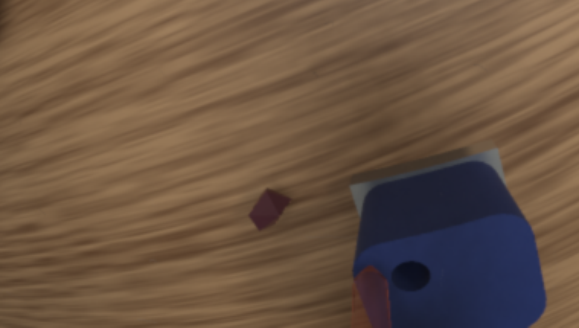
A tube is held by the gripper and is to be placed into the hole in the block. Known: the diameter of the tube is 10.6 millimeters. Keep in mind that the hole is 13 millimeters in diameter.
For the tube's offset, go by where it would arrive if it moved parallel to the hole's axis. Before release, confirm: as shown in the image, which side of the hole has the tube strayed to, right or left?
Left

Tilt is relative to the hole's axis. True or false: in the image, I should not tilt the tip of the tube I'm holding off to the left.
True

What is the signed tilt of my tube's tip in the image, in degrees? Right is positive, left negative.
-2.9°

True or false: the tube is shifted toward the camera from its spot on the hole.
True

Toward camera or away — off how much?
3.4 mm toward the camera.
